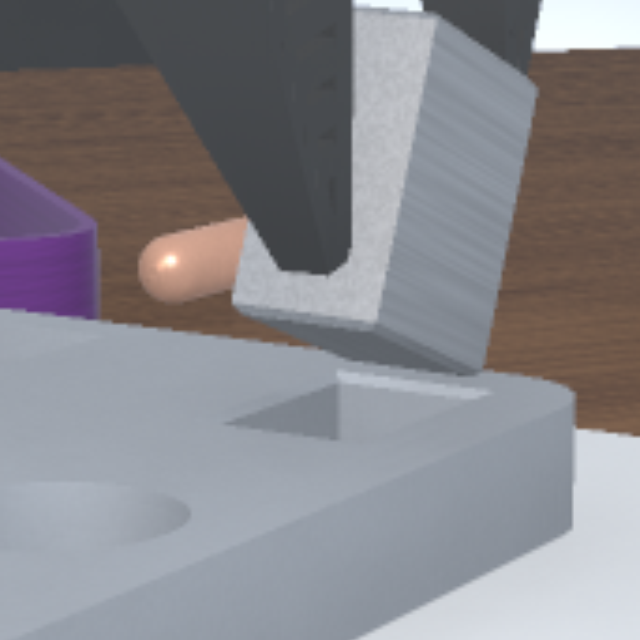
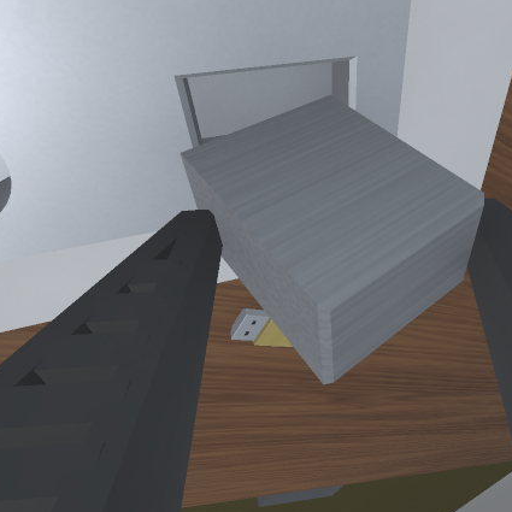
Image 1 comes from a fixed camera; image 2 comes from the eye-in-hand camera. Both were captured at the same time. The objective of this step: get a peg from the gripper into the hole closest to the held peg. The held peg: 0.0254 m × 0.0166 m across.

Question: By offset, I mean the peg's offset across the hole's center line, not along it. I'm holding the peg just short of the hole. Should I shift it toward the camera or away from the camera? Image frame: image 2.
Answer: I should shift it toward the camera.
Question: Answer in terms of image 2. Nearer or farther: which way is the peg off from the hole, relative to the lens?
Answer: Farther
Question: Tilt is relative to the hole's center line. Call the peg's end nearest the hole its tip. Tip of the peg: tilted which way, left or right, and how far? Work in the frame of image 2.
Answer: 21.4° to the left
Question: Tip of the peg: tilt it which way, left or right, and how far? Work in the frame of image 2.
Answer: 21.4° to the right
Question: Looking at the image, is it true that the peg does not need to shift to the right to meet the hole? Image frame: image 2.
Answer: No
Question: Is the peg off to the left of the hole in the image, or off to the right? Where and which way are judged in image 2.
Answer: It's off to the left.
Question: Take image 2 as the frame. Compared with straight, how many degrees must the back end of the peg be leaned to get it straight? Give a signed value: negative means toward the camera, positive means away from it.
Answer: -4.1°
